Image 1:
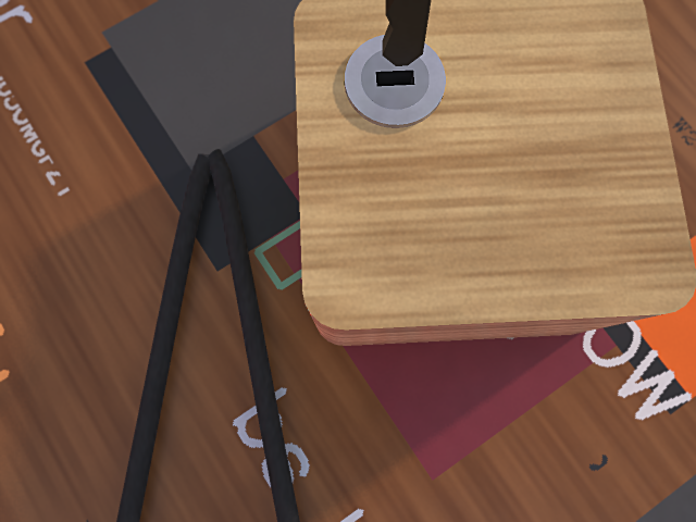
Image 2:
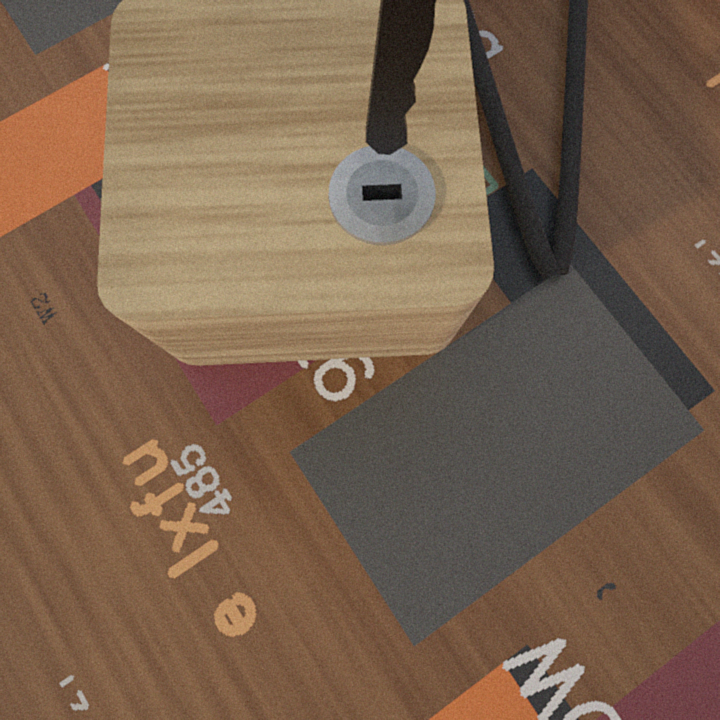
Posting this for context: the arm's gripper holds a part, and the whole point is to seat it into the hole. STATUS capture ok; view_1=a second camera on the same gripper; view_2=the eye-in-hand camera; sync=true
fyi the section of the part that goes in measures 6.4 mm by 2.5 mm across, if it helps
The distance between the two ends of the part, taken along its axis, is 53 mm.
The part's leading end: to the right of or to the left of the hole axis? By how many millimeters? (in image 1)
right, 0.5 mm
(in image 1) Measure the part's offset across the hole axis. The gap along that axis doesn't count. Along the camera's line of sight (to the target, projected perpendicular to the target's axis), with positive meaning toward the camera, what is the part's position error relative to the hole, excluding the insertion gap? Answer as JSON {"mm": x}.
{"mm": 2.4}
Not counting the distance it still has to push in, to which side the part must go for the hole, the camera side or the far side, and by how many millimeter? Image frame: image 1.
To the far side, 2.4 mm.
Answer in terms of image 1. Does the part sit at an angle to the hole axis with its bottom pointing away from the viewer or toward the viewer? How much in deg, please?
away, 1 deg
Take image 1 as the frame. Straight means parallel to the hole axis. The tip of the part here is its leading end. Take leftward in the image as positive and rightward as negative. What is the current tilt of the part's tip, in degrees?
-3°
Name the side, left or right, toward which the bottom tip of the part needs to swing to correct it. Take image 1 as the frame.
left
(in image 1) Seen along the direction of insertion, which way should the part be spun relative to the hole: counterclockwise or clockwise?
It should be spun counterclockwise.
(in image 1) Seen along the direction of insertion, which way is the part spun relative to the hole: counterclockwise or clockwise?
It's spun clockwise.
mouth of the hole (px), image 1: (395, 78)
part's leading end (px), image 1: (401, 59)
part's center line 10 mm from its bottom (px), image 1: (405, 18)
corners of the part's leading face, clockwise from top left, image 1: (395, 52), (407, 52), (407, 65), (395, 66)
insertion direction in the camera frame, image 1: [0.00, 0.21, 0.98]
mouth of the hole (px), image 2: (382, 192)
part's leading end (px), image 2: (384, 147)
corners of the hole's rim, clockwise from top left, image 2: (361, 185), (401, 183), (402, 199), (362, 201)
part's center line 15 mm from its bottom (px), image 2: (396, 79)
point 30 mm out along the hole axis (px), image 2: (395, 64)
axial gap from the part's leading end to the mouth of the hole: 9.4 mm
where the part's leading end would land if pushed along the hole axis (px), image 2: (381, 179)
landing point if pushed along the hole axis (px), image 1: (395, 90)
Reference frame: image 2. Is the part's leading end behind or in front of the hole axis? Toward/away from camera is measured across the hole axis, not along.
behind
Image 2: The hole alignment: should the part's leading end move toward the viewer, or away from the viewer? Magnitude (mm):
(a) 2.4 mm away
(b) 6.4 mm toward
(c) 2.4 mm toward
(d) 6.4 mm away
c
